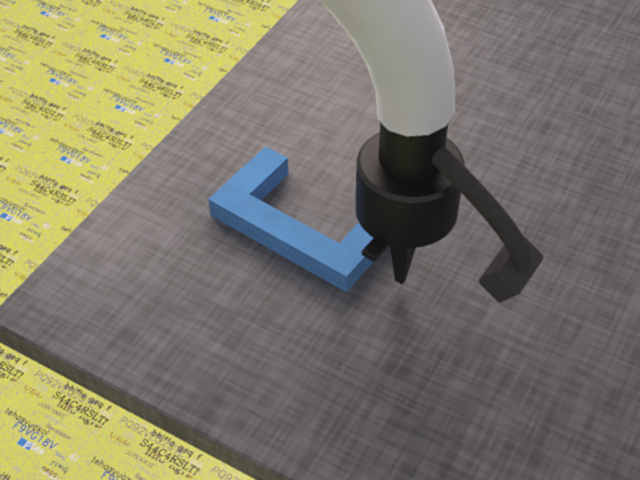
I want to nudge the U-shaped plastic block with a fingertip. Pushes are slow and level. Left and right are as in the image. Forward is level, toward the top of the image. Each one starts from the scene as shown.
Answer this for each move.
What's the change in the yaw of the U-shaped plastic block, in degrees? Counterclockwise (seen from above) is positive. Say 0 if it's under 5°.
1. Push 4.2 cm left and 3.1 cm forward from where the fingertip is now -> 0
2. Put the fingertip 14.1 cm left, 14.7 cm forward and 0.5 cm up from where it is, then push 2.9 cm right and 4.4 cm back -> 0
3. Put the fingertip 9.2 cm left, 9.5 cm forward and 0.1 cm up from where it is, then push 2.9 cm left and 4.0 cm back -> 15
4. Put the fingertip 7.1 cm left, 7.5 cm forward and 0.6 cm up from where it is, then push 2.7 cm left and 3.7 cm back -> 0
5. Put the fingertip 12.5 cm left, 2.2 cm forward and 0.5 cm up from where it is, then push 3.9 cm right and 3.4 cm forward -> 0
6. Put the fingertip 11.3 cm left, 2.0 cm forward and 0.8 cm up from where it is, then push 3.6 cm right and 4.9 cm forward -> 0
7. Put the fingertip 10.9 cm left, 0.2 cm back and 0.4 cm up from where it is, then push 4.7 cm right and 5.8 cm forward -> 21
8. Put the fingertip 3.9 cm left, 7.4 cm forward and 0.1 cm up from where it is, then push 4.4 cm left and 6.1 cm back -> -22
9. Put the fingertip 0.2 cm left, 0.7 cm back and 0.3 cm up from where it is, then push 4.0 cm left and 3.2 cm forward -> 0
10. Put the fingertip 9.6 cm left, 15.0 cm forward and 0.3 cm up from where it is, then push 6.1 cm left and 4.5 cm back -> 28
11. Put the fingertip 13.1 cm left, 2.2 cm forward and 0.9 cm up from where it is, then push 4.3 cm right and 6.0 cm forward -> -23
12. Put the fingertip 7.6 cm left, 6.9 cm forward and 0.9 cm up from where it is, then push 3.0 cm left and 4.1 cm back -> 0
